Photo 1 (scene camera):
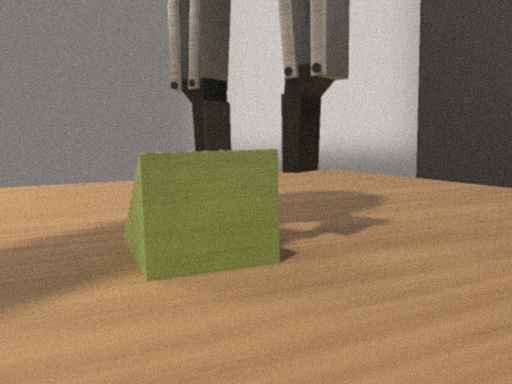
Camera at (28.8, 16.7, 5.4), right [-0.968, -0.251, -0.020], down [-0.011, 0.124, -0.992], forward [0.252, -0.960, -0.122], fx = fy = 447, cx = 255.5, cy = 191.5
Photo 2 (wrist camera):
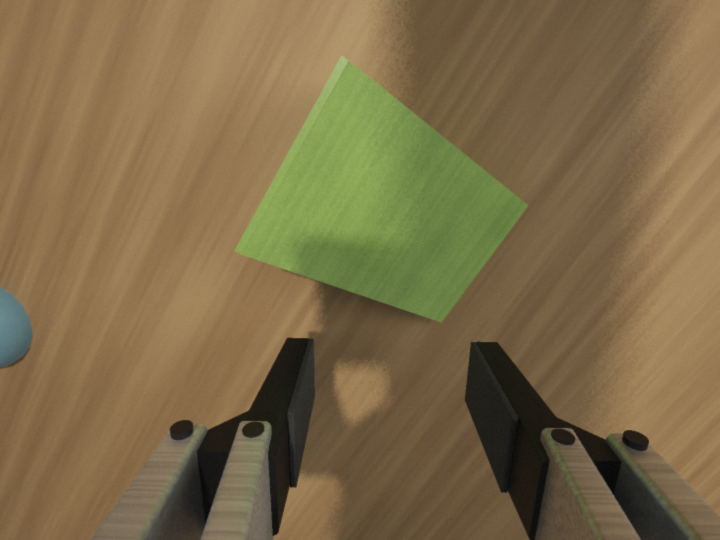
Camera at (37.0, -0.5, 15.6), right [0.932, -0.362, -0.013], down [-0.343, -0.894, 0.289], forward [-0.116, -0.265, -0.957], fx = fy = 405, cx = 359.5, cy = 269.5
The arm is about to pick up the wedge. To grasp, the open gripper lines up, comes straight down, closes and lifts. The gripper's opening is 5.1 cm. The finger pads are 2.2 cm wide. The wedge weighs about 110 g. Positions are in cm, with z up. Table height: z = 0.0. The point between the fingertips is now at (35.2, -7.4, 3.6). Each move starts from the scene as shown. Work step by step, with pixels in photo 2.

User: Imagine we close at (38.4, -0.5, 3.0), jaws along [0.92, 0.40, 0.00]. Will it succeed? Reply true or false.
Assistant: Open fingertips: (348, 190) and (476, 60)
Their height above the table: 3.0 cm
Way in: a finger hits the wedge at (294, 190).
Answer: false

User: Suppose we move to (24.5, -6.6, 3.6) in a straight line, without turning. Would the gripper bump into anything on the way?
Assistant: Path of the gripper's tip: (390, 369) to (103, 444)
Height above the table: 3.6 cm to 3.6 cm
Nothing is in the way.
Answer: No.
